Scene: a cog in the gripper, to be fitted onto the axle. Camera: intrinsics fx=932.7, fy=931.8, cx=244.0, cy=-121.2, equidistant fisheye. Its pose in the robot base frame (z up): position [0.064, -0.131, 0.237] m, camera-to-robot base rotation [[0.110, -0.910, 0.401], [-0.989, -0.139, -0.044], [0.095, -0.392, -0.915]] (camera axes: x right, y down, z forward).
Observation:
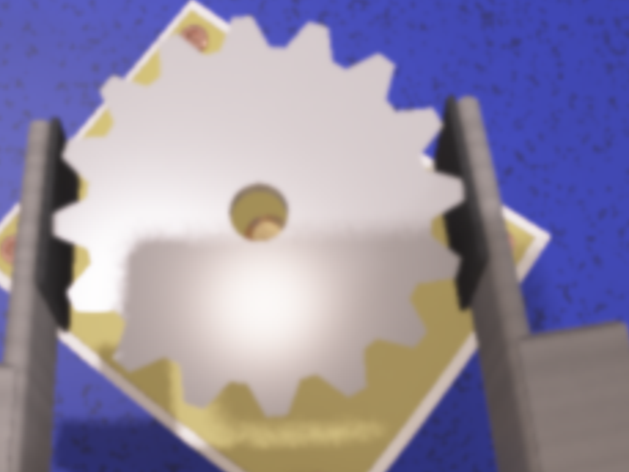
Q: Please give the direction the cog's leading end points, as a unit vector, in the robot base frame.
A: [-0.04, -0.12, -0.99]

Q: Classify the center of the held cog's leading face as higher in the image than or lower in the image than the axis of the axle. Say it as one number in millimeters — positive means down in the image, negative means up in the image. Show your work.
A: Leading end at (259, 219), axle at (267, 236)
Gap along the axis ≈ 13.2 mm
Pushed straight on, it lands at (266, 235)
Its miss has a component of 0.4 px up in the image
Scale that way ≈ 6.62 px/mm
Offset = 0.4 / 6.62 = 0.1 mm
Final answer: -0.1

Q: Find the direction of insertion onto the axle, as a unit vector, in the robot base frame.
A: [-0.13, -0.21, -0.97]

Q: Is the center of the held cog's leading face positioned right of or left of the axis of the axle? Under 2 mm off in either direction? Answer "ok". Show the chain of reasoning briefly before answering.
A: Leading end at (259, 219), axle at (267, 236)
Gap along the axis ≈ 13.2 mm
Pushed straight on, it lands at (266, 235)
Its miss has a component of 0.4 px left
Scale that way ≈ 6.87 px/mm
Offset = 0.4 / 6.87 = 0.1 mm
Final answer: ok

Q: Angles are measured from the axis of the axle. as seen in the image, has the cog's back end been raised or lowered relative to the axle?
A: it's been lowered.

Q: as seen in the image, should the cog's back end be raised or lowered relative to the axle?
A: it should be raised.

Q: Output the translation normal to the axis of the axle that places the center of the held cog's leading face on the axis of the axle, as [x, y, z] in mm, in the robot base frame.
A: [-0.1, -0.1, 0.0]

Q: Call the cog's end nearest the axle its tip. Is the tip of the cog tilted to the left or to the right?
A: The tip is tilted to the left.

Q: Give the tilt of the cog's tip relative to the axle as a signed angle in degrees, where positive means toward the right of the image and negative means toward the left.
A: -5°

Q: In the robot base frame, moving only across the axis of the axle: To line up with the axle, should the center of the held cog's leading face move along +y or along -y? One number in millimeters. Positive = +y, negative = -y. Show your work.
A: Move right ≈ 0.1 mm, along [0.12, -0.97, 0.19]
Move down in the image ≈ 0.1 mm, along [-0.98, -0.10, 0.15]
y: 0.1 × -0.97 + 0.1 × -0.1 = -0.1 mm
Final answer: -0.1
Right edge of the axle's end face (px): (281, 235)
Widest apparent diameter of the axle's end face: 29 px
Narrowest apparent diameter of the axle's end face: 28 px
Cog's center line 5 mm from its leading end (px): (258, 215)
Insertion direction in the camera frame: [0.10, 0.53, 0.85]
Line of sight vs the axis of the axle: 11°
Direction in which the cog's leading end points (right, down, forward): [0.02, 0.44, 0.90]
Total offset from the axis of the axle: 0.1 mm
